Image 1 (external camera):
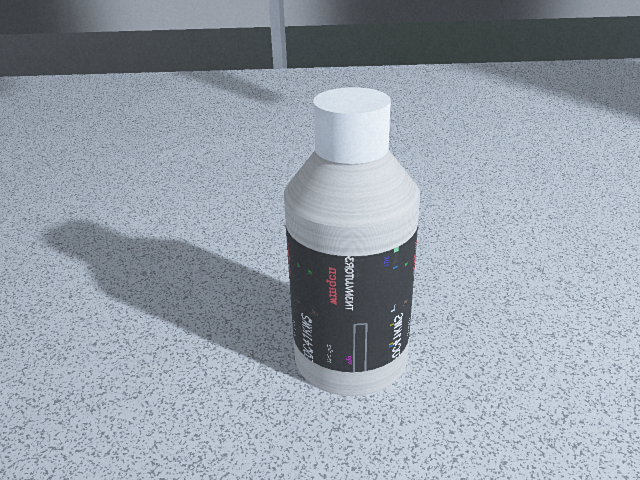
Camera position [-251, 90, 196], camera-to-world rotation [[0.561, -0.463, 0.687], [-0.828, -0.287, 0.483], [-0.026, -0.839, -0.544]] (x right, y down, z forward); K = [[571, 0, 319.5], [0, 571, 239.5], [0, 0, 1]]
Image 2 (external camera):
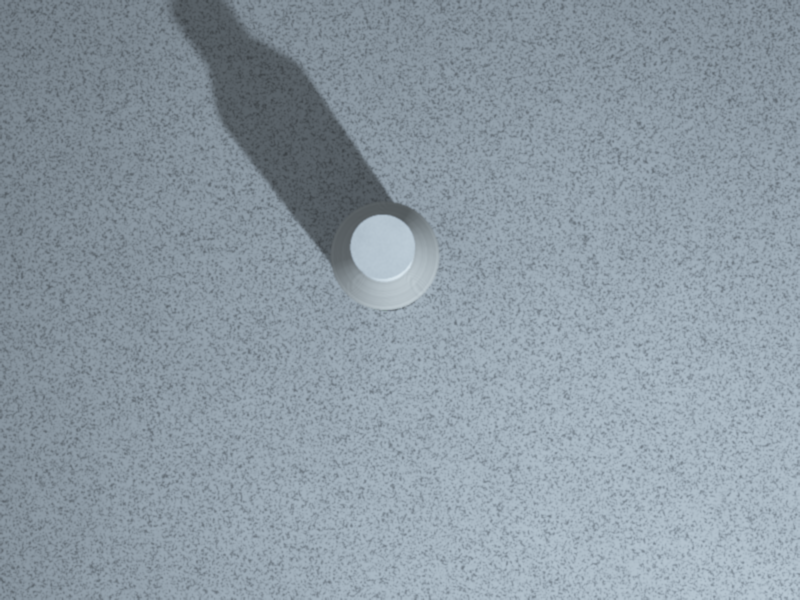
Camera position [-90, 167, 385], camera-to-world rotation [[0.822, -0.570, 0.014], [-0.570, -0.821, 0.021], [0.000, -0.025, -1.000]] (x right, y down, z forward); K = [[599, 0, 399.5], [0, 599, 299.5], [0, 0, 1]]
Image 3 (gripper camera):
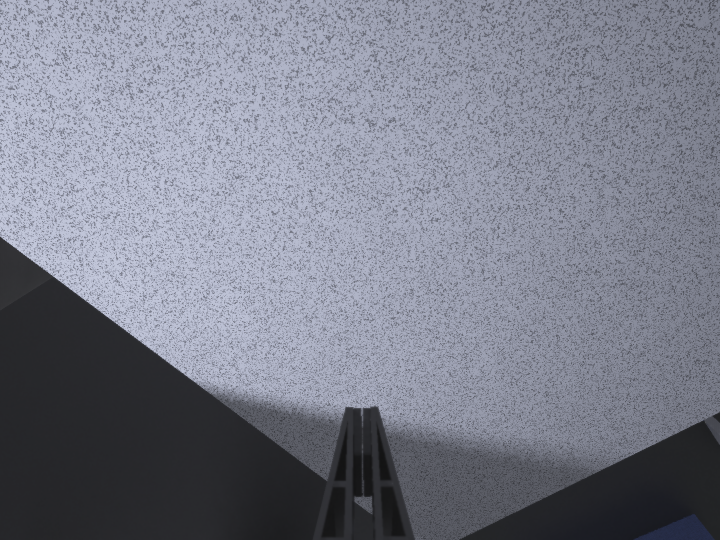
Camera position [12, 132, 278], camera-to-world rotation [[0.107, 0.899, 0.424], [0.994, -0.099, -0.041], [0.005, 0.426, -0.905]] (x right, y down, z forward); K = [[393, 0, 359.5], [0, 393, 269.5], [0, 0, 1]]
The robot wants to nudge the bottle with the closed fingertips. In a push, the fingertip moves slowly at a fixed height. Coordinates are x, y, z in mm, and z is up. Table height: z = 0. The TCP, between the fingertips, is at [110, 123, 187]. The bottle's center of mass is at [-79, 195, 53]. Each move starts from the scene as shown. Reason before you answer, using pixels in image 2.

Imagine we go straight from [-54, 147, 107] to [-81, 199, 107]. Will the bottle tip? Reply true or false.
Center of mass: [386, 261]
Path: [487, 305] to [374, 247]
The push is 107 mm up, and the edge of the base is 27 mm past the center of mass.
Tipping takes table friction over about 0.3, and most tables have more.
Answer: true

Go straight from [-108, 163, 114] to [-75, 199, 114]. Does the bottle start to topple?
Center of mass: [386, 261]
Path: [371, 344] to [386, 236]
The push is 114 mm up, and the edge of the base is 27 mm past the center of mass.
Tipping takes table friction over about 0.2, and most tables have more.
Answer: Yes
